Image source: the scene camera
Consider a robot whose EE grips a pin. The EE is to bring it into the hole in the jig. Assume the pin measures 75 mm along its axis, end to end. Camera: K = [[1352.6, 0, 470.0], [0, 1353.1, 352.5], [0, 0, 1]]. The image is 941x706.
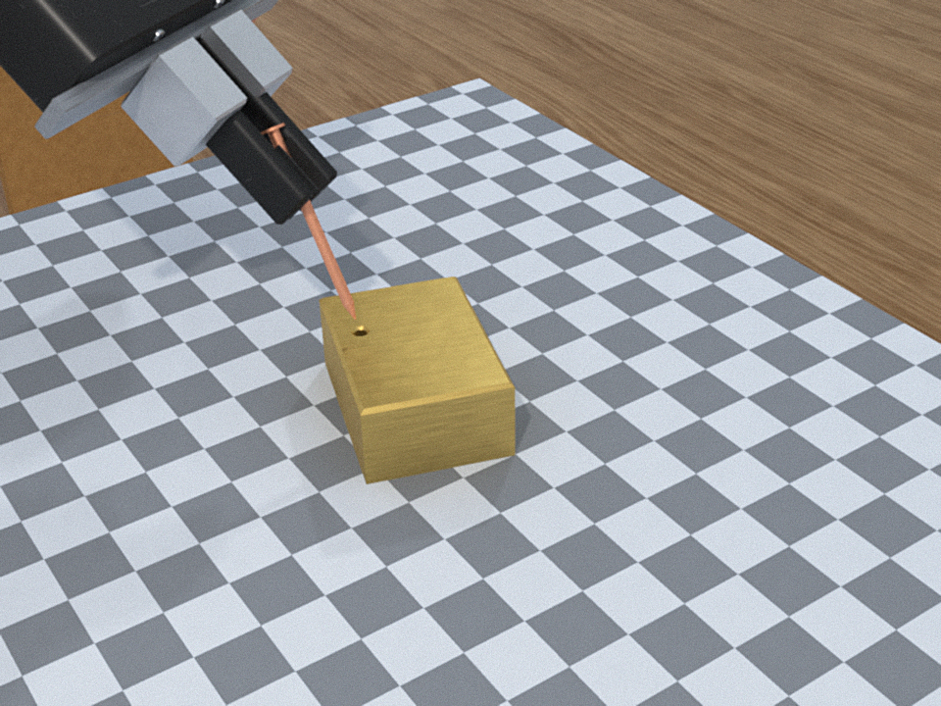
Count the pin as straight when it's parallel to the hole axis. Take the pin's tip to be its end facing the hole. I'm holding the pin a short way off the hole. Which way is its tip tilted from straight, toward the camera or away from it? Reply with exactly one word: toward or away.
toward
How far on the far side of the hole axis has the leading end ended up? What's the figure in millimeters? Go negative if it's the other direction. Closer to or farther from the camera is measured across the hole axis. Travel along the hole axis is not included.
-2.5
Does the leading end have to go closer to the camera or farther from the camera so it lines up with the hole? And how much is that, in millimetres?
Farther, 2.5 mm
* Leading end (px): [355, 319]
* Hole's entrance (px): [360, 331]
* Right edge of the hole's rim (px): [366, 330]
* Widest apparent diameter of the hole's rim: 13 px
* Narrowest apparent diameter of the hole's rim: 7 px
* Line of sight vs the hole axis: 56°
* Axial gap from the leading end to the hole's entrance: 7.1 mm
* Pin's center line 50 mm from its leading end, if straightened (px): [345, 197]
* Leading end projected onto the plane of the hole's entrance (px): [356, 335]
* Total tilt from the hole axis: 30°
